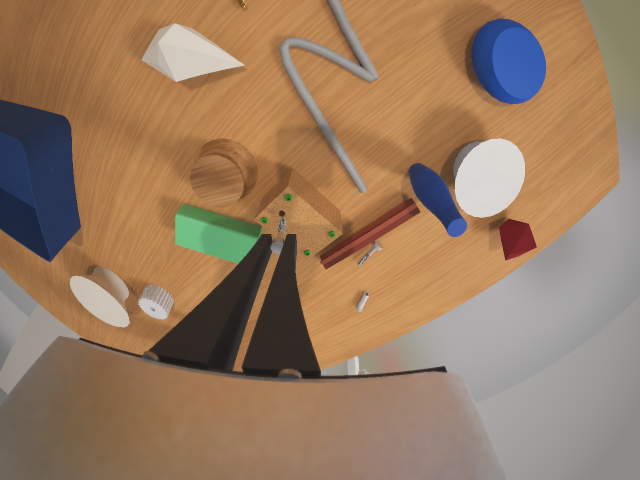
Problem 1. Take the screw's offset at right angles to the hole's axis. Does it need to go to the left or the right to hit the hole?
left

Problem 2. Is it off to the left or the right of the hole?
right

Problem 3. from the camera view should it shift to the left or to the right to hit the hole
to the left
